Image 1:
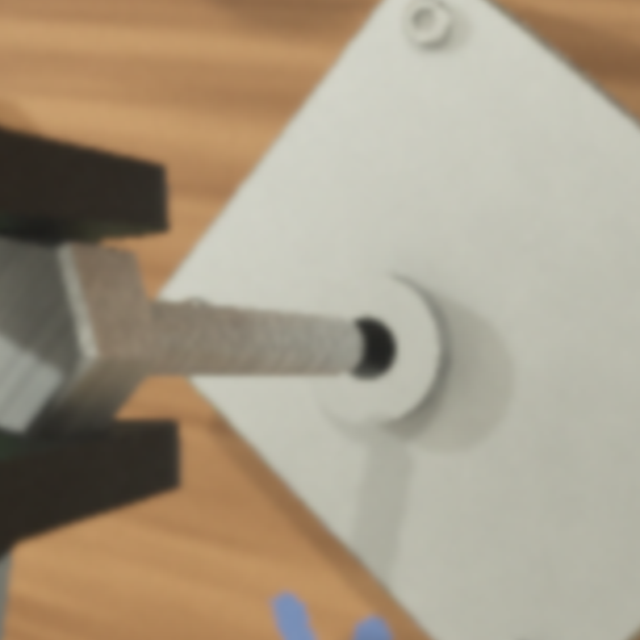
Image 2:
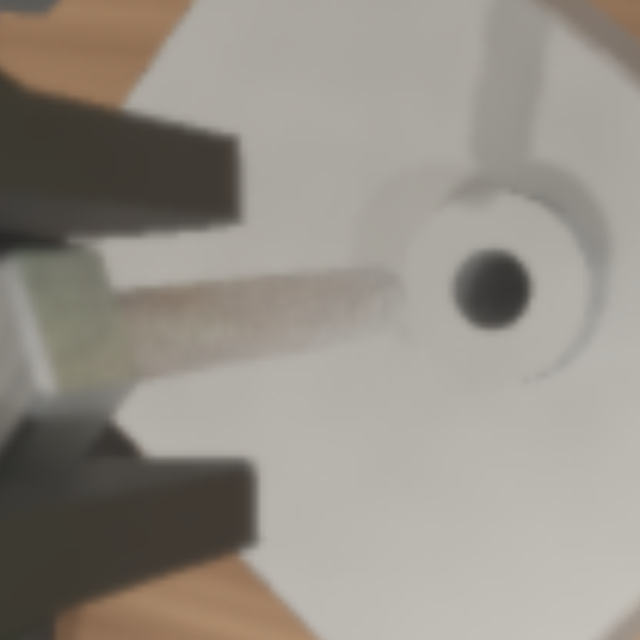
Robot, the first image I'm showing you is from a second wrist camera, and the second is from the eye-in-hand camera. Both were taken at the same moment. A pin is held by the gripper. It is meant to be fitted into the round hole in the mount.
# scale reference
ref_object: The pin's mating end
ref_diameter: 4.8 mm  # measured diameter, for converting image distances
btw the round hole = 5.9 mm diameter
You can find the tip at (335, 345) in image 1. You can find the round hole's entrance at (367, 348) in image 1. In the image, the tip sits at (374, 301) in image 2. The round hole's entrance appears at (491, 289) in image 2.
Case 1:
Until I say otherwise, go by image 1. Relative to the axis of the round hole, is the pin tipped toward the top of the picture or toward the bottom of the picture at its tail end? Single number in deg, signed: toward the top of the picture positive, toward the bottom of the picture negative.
2

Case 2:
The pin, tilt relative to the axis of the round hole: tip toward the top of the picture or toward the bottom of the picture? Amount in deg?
Down, 2°

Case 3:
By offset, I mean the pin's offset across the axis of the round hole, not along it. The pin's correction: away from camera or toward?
Away from the camera.

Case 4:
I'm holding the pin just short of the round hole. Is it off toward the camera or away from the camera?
It's off toward the camera.
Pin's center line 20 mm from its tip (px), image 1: (220, 340)
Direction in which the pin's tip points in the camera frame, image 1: [0.56, 0.01, 0.83]
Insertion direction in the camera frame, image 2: [0.54, -0.06, 0.84]
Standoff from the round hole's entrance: 14 mm
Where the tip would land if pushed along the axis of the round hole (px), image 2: (455, 298)
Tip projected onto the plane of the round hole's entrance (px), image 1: (394, 342)

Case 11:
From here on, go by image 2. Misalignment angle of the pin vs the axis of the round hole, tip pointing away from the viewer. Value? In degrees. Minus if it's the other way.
0
